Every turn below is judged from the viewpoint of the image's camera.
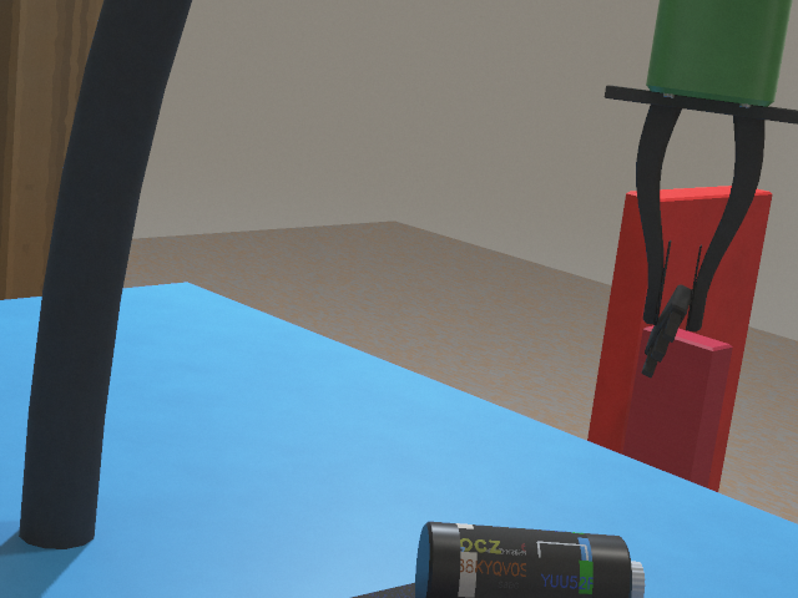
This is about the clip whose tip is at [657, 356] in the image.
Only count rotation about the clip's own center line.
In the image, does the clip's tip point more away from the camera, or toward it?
toward
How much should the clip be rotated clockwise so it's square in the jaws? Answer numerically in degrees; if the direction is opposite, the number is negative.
-19
